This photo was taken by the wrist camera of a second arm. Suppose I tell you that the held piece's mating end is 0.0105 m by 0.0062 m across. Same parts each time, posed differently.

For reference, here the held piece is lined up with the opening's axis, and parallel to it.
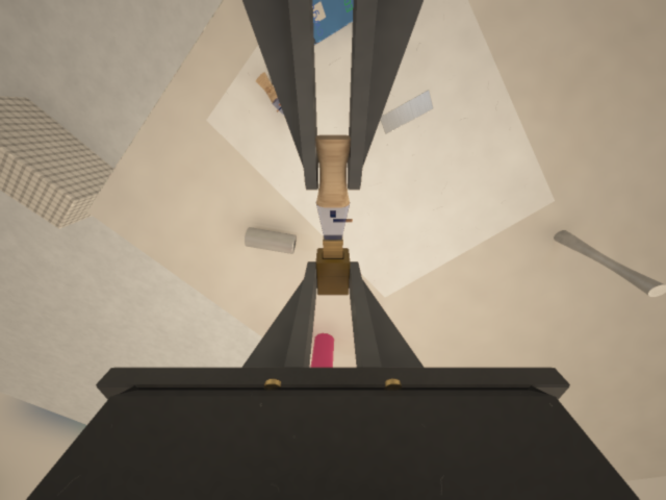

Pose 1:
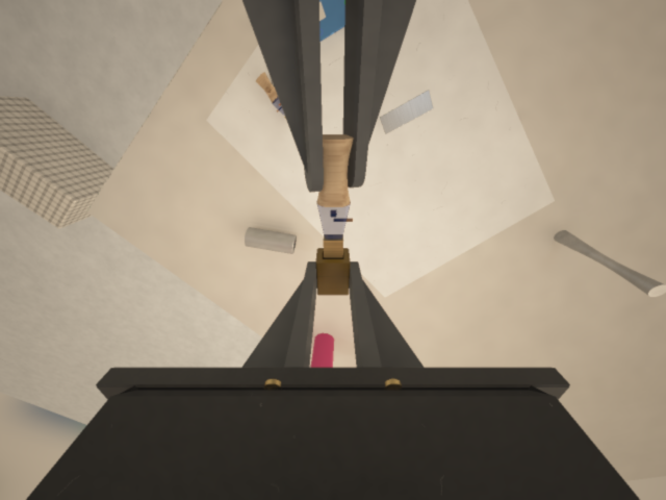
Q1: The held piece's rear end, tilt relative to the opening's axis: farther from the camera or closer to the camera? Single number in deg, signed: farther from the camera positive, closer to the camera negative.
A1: 0.1

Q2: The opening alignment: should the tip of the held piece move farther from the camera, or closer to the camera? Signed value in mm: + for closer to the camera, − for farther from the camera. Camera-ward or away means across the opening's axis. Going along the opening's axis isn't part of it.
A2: 0.5

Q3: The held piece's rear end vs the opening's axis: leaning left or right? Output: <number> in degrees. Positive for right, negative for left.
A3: 0.2

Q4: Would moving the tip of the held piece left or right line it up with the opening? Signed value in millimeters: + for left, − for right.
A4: 0.2

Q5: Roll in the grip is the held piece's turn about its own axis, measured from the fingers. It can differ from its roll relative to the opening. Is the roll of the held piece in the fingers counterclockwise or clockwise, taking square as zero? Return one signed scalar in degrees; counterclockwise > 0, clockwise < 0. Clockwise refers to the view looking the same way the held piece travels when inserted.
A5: -16.7
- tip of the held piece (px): (333, 254)

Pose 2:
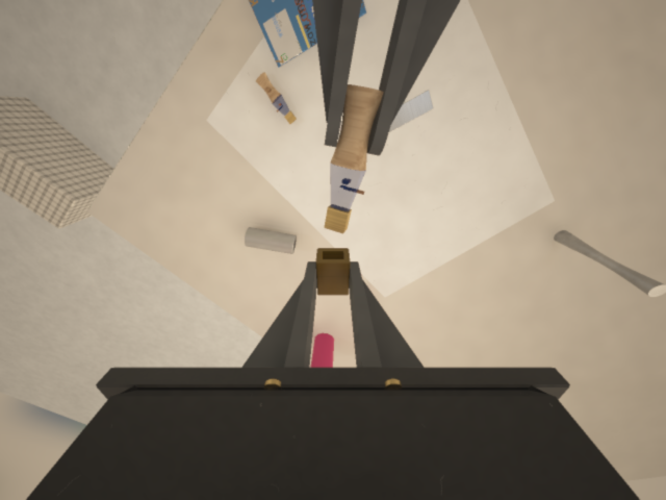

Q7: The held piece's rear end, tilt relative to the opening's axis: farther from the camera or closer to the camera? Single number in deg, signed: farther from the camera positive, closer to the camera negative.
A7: 4.1

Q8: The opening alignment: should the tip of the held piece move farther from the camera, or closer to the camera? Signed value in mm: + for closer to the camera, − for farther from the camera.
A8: -0.6

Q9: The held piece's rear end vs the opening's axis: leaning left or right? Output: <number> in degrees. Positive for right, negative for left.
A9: 10.1

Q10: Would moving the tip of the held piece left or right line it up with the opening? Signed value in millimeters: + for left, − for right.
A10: 1.3

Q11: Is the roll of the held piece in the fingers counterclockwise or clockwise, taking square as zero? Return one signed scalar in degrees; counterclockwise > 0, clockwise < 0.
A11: -19.5
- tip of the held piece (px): (335, 228)
